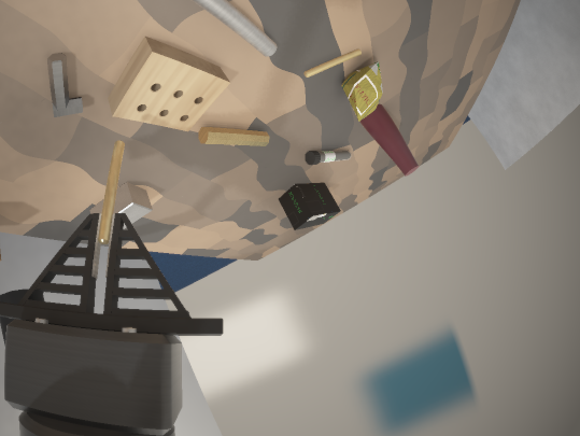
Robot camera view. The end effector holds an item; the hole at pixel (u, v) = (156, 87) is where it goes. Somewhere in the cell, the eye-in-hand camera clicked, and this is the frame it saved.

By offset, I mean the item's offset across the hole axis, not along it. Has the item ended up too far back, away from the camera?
Yes

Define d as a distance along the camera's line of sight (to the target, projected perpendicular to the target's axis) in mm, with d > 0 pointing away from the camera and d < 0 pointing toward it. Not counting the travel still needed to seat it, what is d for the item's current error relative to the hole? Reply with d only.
6.6

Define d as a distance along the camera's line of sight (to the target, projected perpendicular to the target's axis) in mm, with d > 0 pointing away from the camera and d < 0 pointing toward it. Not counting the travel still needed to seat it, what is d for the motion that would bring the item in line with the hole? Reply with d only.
-6.6

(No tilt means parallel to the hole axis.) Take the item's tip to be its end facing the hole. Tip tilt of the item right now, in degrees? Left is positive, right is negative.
-21.7°

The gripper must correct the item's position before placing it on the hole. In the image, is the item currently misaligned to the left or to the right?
To the left
